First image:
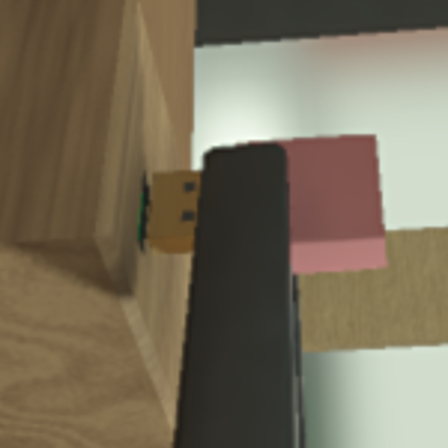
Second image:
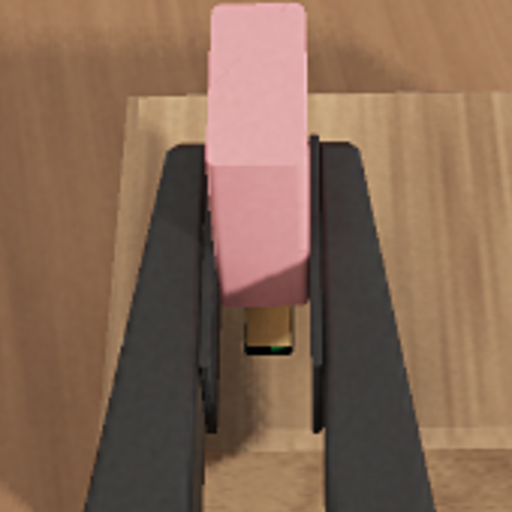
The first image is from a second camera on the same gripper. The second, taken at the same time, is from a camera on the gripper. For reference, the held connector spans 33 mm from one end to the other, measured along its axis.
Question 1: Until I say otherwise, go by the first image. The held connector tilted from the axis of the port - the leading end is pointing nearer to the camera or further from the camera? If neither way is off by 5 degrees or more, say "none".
none
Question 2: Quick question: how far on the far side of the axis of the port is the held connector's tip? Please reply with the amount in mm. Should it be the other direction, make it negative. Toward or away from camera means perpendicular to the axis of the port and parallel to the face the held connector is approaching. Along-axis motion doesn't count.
0.0
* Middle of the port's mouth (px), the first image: x=143, y=212
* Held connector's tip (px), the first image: x=152, y=213
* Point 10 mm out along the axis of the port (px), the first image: x=212, y=208
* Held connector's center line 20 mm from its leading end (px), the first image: x=290, y=204
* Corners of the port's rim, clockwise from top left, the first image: x=143, y=168, x=150, y=189, x=143, y=258, x=136, y=237
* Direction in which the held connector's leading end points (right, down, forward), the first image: [-0.99, 0.06, 0.08]
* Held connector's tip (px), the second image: x=269, y=297
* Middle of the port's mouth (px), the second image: x=269, y=303
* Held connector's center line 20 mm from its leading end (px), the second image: x=262, y=175
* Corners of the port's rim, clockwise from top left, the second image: x=245, y=255, x=293, y=254, x=293, y=355, x=243, y=355
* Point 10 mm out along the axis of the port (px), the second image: x=266, y=246
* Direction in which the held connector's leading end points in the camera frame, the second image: [0.02, 0.63, 0.78]
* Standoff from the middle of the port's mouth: 1.3 mm
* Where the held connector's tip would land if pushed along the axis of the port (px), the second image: x=269, y=304
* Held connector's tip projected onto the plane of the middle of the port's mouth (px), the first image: x=143, y=213
